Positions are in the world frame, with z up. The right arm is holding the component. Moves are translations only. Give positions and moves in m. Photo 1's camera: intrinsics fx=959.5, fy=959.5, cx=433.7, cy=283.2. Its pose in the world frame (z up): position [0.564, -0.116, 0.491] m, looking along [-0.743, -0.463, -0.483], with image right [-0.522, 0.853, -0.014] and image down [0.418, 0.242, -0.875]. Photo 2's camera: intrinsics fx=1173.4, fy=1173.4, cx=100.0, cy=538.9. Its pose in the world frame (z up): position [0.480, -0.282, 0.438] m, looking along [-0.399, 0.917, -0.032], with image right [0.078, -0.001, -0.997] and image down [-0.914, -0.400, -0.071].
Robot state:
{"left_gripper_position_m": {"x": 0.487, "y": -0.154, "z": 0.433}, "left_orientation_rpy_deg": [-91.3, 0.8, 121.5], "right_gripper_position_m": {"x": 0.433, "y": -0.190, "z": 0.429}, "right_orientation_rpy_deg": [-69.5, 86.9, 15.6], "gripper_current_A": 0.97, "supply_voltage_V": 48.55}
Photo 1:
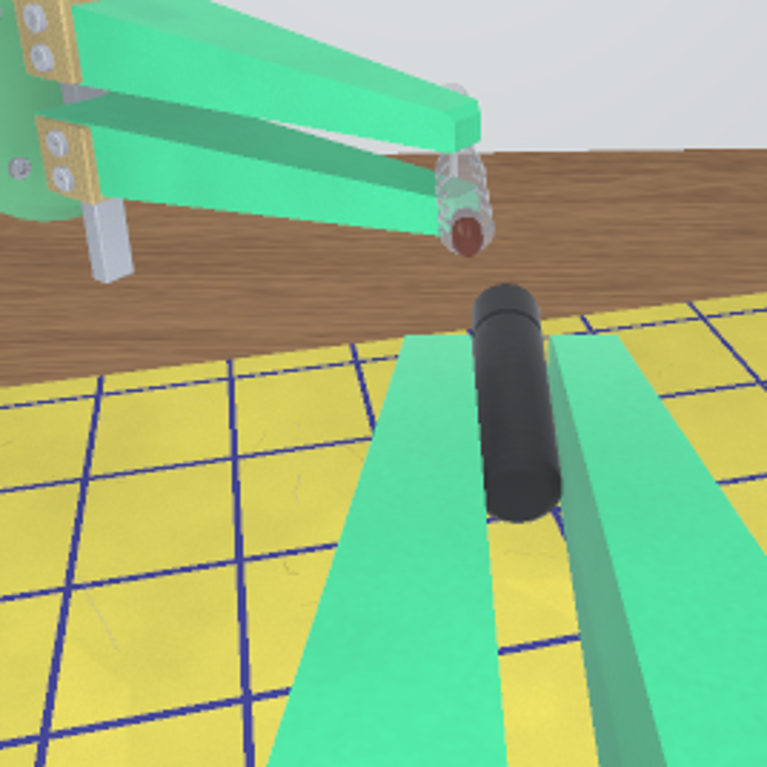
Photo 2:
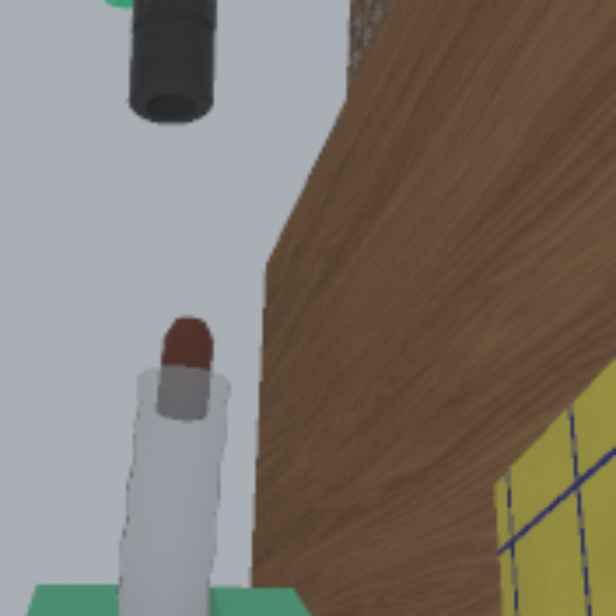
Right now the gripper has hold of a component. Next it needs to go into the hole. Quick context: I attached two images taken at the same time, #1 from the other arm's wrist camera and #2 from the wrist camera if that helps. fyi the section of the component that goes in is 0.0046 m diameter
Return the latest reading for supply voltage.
48.55 V
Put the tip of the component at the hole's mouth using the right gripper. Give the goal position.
{"x": 0.450, "y": -0.175, "z": 0.432}
